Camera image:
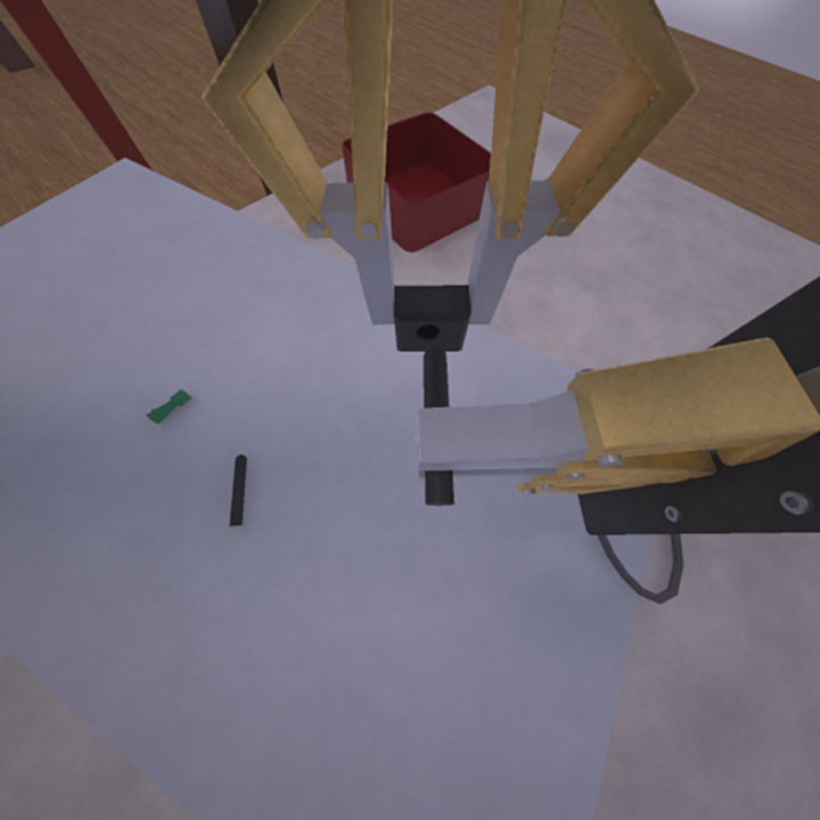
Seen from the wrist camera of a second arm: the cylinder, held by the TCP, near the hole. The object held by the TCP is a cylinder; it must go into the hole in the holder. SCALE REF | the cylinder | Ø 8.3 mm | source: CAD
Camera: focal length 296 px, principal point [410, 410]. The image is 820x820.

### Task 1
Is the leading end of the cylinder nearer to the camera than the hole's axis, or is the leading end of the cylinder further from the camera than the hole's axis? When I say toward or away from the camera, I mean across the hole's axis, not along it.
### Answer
Nearer
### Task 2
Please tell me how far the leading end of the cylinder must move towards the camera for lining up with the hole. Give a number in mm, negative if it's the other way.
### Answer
-9.1
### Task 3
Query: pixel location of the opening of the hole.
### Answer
[428, 333]
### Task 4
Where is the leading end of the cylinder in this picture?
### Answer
[434, 348]
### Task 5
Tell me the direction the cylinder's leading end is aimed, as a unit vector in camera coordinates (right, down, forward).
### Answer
[0.00, -0.92, 0.40]
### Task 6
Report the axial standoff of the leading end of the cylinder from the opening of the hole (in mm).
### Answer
13.6
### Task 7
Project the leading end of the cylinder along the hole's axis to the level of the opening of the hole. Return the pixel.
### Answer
[433, 317]
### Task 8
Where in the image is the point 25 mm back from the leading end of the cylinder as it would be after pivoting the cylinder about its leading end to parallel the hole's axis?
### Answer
[436, 413]
